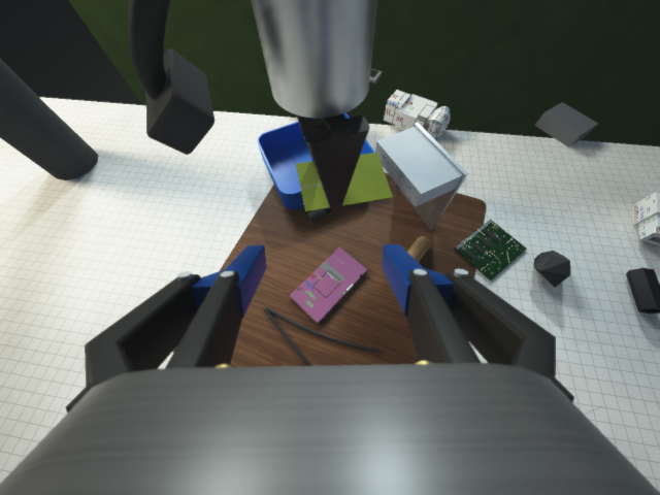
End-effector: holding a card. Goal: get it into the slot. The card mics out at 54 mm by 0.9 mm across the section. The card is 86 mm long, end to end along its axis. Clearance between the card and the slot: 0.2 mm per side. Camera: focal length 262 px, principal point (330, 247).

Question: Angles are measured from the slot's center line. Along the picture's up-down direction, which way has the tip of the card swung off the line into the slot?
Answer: Downward

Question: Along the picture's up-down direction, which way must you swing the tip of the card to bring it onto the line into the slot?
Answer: Upward

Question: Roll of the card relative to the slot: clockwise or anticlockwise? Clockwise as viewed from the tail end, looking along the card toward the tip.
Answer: clockwise

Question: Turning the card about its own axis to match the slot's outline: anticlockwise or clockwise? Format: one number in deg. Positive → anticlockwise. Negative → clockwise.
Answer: 9

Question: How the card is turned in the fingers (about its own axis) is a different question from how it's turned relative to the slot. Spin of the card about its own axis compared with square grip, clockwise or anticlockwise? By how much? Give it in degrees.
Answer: clockwise, 9 deg

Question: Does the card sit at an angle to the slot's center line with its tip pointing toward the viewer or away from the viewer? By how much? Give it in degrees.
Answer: toward, 5 deg

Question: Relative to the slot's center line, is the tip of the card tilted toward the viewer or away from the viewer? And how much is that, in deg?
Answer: toward, 5 deg
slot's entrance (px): (395, 170)
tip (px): (385, 174)
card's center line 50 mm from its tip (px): (336, 181)
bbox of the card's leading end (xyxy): [378, 153, 392, 196]
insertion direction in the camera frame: [0.89, -0.41, 0.18]
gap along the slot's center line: 12 mm
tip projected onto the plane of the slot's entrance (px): (395, 170)
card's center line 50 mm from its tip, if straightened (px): (341, 192)
